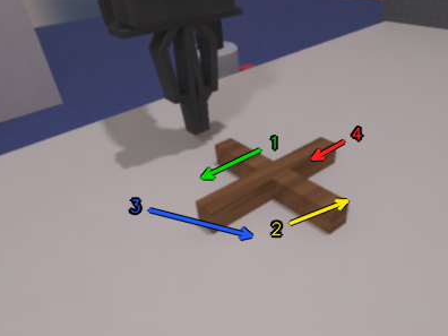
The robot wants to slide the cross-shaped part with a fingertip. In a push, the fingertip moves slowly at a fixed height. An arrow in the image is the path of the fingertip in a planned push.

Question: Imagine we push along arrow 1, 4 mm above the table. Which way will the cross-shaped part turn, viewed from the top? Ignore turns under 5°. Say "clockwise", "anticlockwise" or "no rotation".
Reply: anticlockwise
